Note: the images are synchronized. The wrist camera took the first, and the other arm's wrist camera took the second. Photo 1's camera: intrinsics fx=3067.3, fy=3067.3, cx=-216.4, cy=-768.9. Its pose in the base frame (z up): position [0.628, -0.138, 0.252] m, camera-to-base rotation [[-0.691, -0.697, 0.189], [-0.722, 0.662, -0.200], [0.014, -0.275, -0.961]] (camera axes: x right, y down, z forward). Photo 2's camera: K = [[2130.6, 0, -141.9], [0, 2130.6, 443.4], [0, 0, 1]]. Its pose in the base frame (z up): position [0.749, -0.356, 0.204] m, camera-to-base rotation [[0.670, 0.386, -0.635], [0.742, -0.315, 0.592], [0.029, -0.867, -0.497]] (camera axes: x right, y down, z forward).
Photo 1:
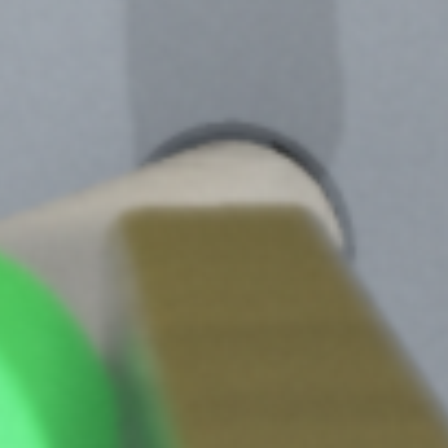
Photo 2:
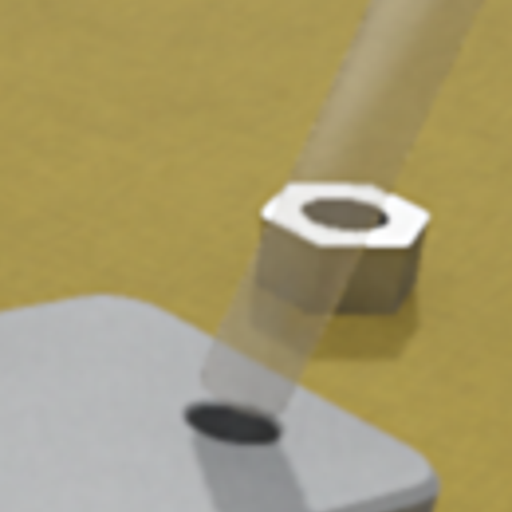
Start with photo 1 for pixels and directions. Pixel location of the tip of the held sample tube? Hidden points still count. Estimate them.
[237, 252]

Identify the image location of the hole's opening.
[233, 246]

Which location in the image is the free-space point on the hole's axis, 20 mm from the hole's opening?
[263, 289]

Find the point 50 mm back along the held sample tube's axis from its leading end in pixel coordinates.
[62, 362]

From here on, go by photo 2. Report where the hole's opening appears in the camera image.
[233, 421]

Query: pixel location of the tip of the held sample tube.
[239, 395]

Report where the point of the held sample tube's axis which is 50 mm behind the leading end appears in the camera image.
[406, 43]

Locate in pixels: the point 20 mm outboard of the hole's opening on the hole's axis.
[263, 281]

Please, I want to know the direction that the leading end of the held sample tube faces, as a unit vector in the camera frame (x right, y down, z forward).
[-0.32, 0.84, 0.44]

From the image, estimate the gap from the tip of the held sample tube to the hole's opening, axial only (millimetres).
3.9 mm

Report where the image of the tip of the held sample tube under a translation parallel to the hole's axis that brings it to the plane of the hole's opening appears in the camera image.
[234, 422]

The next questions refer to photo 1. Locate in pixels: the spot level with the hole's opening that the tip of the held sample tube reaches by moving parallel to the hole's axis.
[232, 244]

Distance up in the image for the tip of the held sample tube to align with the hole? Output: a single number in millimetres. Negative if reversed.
-0.1

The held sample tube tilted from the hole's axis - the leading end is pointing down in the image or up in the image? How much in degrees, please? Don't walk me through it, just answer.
Down, 1 deg

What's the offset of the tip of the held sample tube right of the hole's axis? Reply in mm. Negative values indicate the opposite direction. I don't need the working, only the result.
-0.1
